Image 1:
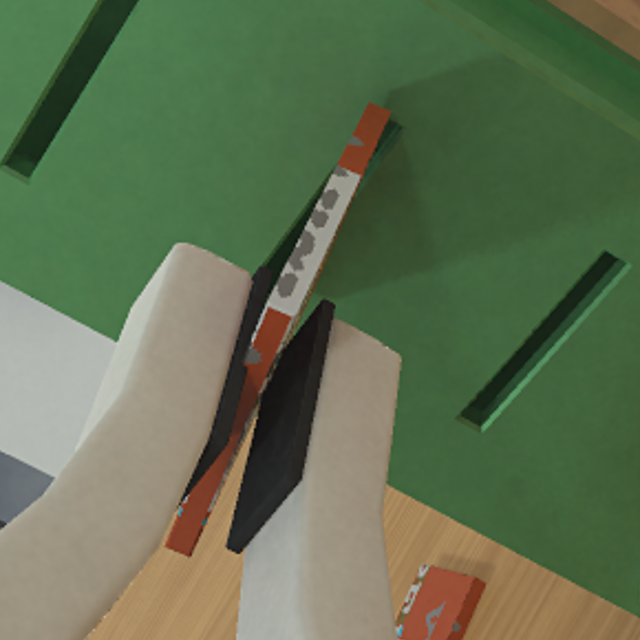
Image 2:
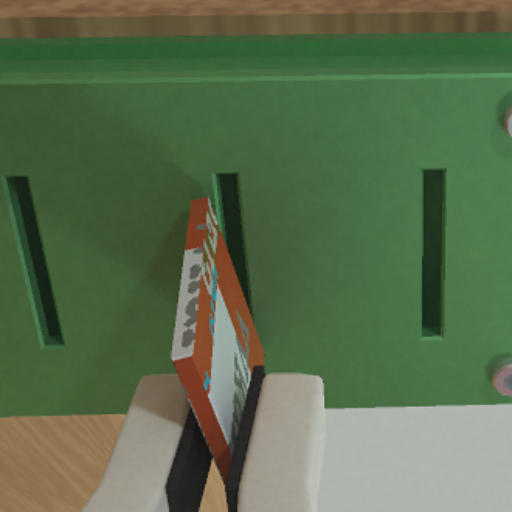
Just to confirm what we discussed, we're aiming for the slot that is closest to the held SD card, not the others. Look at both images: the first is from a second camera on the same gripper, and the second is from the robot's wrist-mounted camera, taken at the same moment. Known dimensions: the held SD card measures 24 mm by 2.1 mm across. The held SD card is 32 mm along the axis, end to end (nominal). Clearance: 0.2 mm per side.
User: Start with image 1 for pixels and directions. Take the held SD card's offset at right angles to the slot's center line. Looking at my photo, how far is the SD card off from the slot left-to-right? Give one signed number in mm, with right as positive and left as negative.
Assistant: +1.2 mm
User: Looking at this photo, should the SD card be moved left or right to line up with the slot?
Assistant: It should be moved left.
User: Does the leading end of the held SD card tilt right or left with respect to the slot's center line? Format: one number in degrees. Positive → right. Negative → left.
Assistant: 5.4
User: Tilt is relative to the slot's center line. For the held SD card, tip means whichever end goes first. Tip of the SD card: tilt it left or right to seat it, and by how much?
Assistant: Left by 5.4°
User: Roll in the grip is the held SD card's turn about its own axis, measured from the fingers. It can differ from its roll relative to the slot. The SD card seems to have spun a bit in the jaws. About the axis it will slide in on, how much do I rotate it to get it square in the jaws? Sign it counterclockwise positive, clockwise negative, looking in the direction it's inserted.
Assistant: -11.5°
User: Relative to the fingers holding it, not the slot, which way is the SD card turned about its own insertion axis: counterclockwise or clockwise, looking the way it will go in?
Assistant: Counterclockwise
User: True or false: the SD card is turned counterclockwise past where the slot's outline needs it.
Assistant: True
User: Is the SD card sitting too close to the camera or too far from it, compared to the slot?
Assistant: Too close
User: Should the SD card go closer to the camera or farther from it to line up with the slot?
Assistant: Farther
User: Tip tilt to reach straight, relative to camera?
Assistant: 1.8° toward the camera.
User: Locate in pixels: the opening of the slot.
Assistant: (318, 217)
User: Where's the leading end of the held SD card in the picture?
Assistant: (334, 213)
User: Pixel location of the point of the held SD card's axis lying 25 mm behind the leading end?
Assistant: (254, 378)
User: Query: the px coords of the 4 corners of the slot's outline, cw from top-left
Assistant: (377, 115), (401, 129), (264, 311), (242, 298)
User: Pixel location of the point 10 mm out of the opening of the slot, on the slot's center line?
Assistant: (299, 281)
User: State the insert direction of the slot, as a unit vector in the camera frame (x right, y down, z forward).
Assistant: [0.03, -0.48, 0.88]
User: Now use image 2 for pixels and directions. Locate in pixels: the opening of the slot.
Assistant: (235, 262)
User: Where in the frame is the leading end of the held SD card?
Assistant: (229, 280)
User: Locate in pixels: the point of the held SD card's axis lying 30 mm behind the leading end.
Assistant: (222, 438)
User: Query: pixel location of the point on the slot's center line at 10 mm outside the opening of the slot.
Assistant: (224, 306)
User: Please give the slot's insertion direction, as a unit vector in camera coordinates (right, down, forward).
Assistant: [-0.04, -0.50, 0.87]
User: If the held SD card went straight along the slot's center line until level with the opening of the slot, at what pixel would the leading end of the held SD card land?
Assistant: (230, 275)
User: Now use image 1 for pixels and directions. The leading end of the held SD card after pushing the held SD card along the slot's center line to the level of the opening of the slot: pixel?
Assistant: (335, 207)
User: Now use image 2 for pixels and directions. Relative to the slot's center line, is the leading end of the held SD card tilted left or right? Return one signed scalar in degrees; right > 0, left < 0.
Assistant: -5.5
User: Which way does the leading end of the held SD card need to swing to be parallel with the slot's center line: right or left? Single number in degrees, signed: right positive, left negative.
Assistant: 5.5
